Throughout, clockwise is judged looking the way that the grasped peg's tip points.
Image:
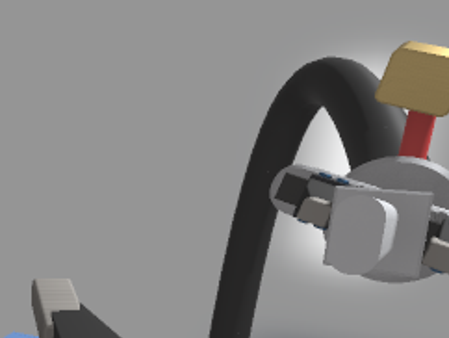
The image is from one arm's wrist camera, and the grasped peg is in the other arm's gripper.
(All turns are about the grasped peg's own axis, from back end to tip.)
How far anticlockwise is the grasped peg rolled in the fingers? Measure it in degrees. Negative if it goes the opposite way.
-15.5
